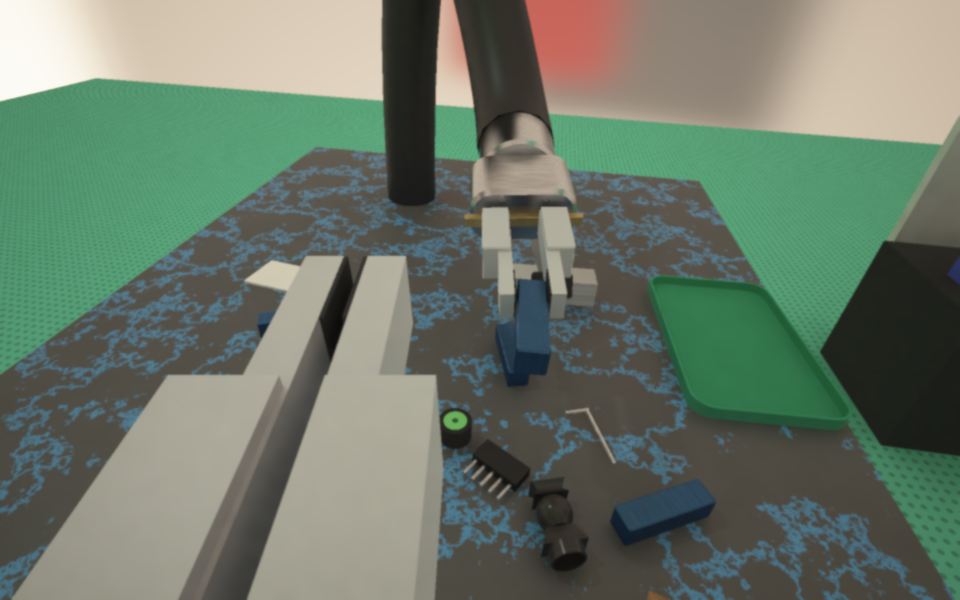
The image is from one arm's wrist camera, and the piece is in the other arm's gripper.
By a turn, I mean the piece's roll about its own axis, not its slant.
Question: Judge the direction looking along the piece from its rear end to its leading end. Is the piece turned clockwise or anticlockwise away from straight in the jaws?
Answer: anticlockwise

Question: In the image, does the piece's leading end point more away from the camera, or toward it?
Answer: toward
